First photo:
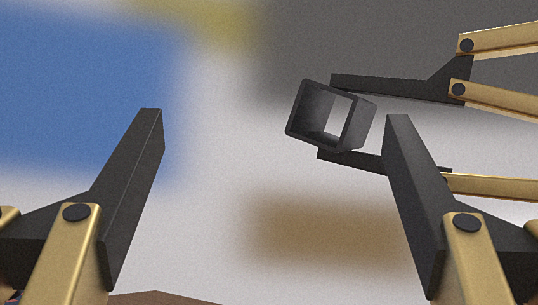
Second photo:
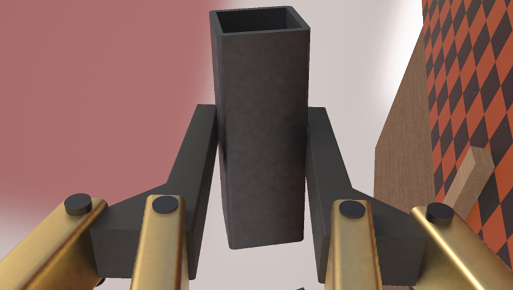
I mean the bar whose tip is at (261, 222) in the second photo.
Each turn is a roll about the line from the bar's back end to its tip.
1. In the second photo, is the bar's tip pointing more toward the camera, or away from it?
Away
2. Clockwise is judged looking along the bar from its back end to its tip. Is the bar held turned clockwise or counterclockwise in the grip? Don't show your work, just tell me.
Counterclockwise
